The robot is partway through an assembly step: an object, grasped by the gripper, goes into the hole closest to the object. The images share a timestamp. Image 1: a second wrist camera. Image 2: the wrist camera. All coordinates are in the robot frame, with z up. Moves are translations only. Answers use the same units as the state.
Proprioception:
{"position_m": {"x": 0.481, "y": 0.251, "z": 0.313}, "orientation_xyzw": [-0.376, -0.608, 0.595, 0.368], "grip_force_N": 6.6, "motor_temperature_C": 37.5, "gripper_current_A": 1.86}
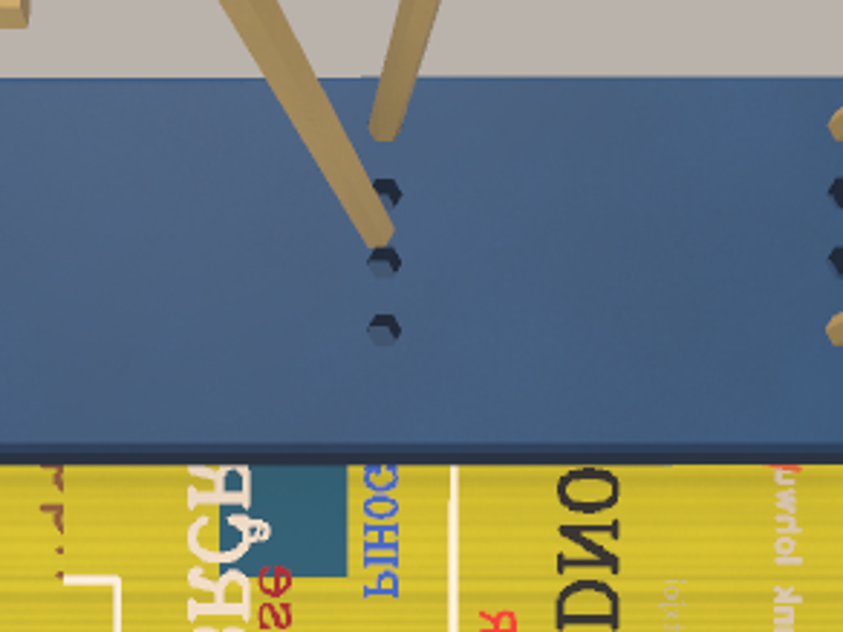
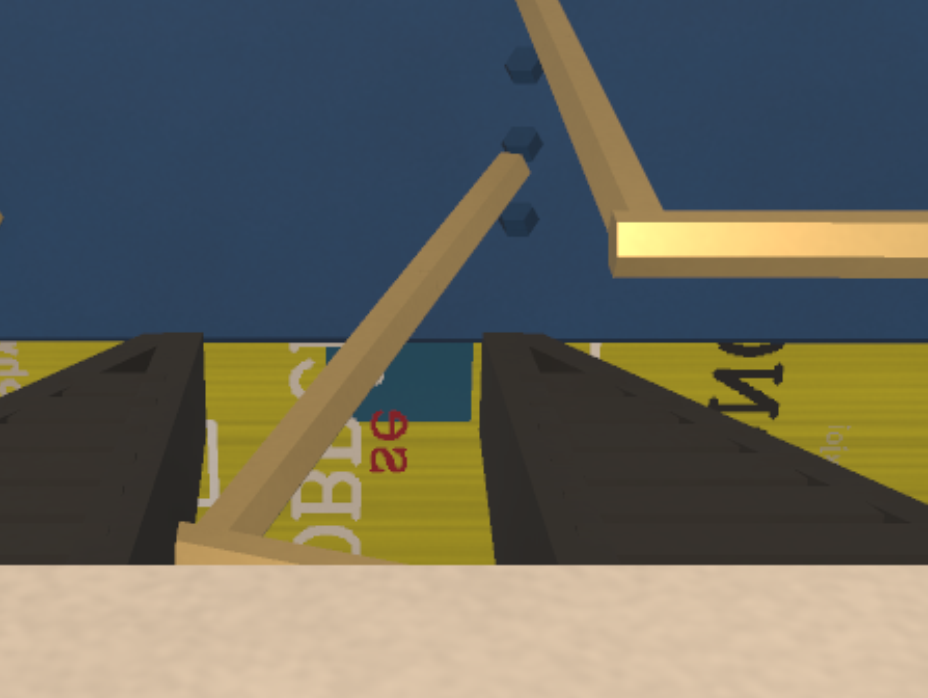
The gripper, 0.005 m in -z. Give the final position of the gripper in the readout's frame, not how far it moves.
{"x": 0.481, "y": 0.251, "z": 0.308}
